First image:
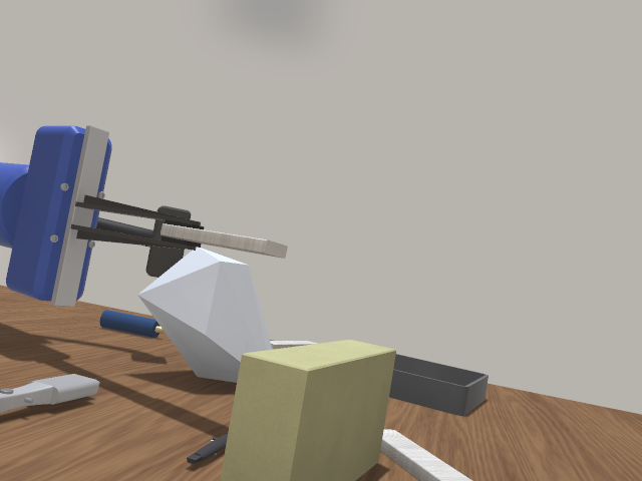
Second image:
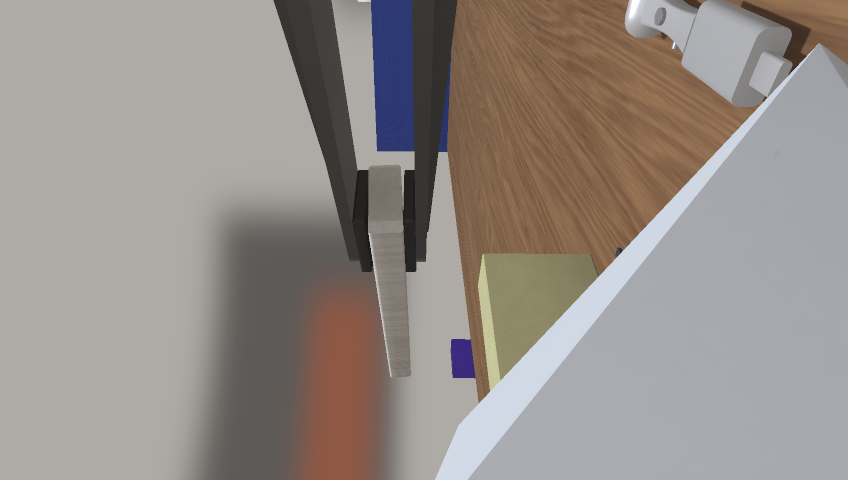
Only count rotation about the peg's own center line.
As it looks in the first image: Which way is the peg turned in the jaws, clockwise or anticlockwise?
clockwise
